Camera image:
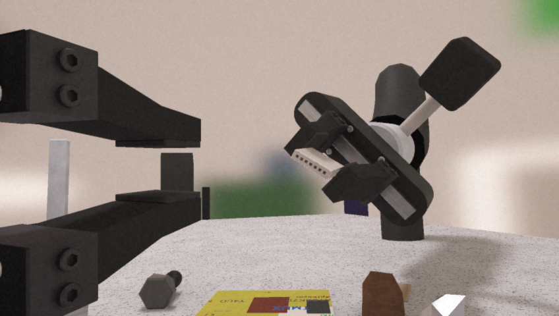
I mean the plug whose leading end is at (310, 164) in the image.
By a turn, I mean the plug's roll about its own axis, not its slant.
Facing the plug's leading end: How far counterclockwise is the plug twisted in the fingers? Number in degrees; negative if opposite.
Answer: 15.5
